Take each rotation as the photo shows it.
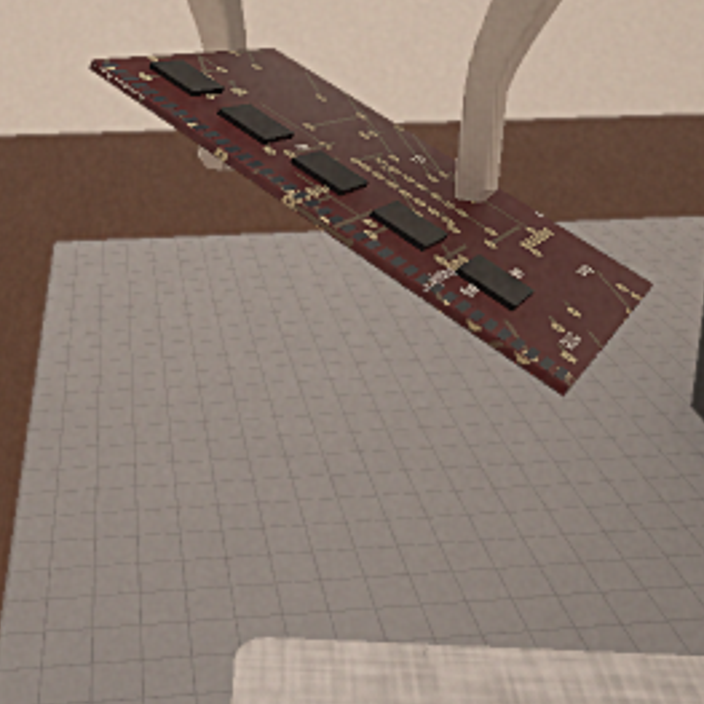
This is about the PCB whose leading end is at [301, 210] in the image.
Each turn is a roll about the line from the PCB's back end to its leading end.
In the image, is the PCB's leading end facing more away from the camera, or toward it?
Toward
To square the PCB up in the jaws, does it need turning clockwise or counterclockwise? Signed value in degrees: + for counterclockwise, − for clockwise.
26
